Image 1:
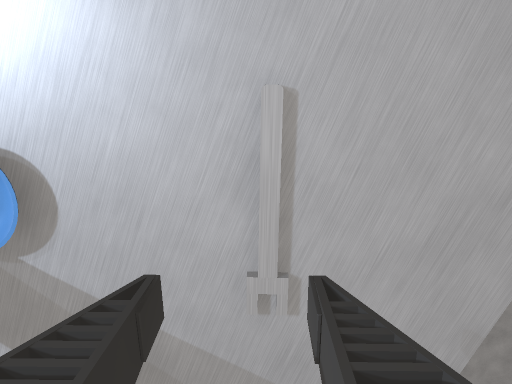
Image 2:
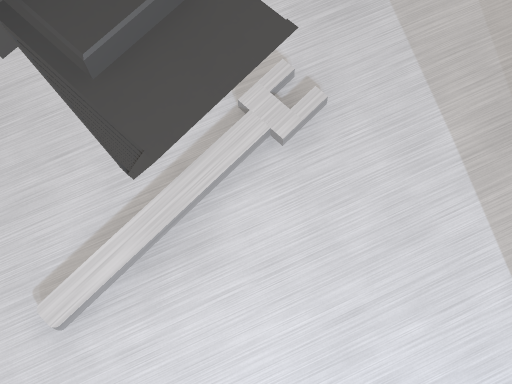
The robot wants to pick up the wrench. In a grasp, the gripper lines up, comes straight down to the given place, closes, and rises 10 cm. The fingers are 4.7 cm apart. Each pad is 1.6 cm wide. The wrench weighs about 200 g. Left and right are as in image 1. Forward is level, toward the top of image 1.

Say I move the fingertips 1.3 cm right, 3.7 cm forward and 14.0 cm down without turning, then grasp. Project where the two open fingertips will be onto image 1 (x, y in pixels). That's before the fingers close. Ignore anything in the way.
[235, 127] and [306, 126]

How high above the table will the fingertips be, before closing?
1.7 cm

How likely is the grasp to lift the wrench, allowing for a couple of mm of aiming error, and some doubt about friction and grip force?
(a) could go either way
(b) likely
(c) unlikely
c
